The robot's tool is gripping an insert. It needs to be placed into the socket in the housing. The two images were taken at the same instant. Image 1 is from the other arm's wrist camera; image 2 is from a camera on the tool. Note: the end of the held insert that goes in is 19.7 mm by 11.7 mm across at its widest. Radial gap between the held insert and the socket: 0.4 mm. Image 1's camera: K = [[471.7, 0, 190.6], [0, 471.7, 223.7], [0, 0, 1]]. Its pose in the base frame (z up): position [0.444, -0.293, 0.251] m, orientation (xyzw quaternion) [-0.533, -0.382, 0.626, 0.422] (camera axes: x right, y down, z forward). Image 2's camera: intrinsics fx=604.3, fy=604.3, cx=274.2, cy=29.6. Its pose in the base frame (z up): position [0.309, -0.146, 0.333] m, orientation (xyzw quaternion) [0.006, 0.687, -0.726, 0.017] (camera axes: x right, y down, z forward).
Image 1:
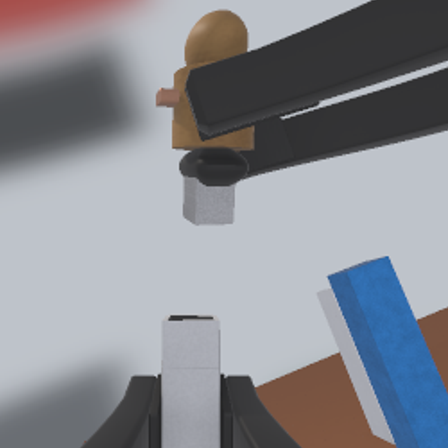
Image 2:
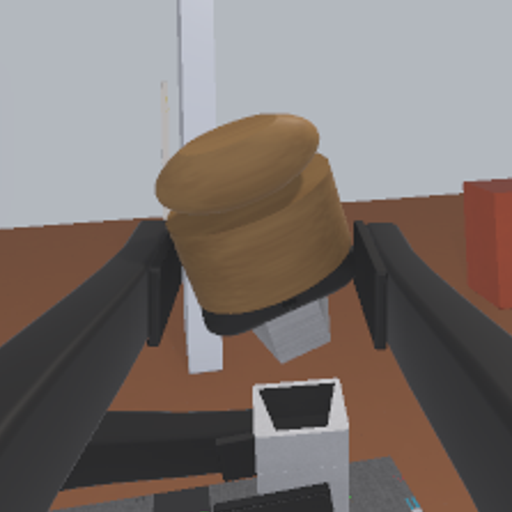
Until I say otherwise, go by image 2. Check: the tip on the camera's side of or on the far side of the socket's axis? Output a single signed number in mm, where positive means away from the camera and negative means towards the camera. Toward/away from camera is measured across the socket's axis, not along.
-5.0

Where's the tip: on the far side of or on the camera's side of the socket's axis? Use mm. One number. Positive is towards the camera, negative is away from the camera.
5.0

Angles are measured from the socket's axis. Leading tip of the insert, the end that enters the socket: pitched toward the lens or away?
Away

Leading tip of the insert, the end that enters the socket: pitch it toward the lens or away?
Toward the lens

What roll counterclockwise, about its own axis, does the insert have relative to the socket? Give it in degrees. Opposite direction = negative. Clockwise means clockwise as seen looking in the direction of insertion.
11.3

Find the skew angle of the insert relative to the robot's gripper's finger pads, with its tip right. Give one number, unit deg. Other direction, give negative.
16.6

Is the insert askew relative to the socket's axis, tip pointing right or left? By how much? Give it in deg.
right, 13.6°

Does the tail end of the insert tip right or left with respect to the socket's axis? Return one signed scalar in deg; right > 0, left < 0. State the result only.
-13.6
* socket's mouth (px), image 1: (191, 317)
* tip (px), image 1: (208, 221)
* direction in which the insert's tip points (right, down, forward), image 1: [-0.03, 0.99, 0.12]
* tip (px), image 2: (298, 334)
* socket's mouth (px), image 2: (299, 406)
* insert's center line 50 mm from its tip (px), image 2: (236, 156)
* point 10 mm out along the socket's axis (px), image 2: (298, 375)
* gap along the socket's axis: 27.5 mm
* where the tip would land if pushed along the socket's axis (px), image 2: (301, 424)
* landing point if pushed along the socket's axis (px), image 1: (208, 317)

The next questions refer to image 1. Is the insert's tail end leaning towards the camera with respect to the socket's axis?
yes

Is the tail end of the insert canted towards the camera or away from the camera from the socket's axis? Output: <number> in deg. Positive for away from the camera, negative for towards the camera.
-13.8
